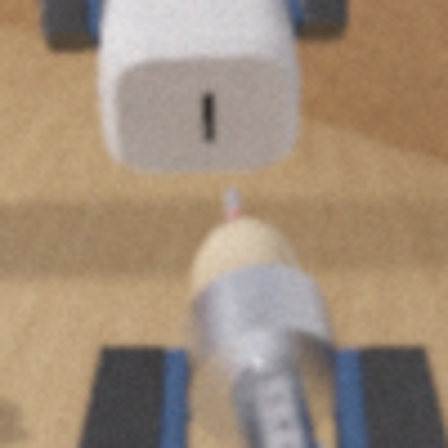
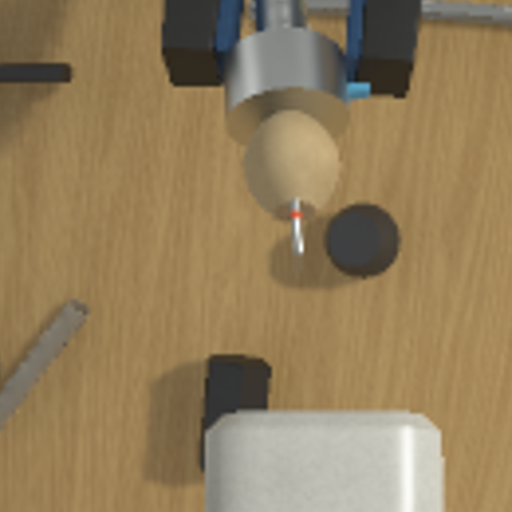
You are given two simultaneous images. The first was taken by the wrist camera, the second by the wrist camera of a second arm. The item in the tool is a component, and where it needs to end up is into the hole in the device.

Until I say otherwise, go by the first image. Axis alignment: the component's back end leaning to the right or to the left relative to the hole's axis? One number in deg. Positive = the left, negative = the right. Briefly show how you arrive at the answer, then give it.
Tip at (231, 212)
30 mm back along its center line: (266, 385)
If it were straight, that would be at (247, 384)
The difference has a component of 19.1 px to the right
At about 8.92 px/mm, that's 19.1 / 8.92 = 2.1 mm
Its back end leans asin(2.1 / 30) = 4° that way, so its tip points to the left
Final answer: -4
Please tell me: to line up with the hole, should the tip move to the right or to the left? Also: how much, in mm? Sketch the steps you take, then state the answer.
Tip at (231, 212), hole at (208, 117)
Gap along the axis ≈ 21.9 mm
Pushed straight in, it lands at (222, 118)
Its miss has a component of 13.6 px to the right
Scale that way ≈ 6.7 px/mm
Offset = 13.6 / 6.7 = 2.0 mm
Final answer: left, 2.0 mm
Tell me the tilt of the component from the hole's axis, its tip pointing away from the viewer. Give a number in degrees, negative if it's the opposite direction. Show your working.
Tip at (231, 212)
30 mm back along its center line: (266, 385)
If it were straight, that would be at (247, 384)
The difference has a component of 2.4 px away from the viewer
At about 5.74 px/mm, that's 2.4 / 5.74 = 0.4 mm
Its back end leans asin(0.4 / 30) = 1° that way, so its tip points toward the viewer
Final answer: -1
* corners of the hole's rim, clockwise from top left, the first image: (201, 91), (214, 91), (215, 141), (203, 142)
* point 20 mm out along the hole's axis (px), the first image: (215, 202)
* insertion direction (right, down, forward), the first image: [-0.05, -0.69, 0.73]
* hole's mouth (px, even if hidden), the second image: (314, 422)
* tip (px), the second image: (298, 262)
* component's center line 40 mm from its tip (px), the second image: (280, 16)
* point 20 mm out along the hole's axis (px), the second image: (313, 275)
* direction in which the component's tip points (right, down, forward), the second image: [0.07, 0.99, -0.07]
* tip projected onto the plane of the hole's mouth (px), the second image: (298, 422)
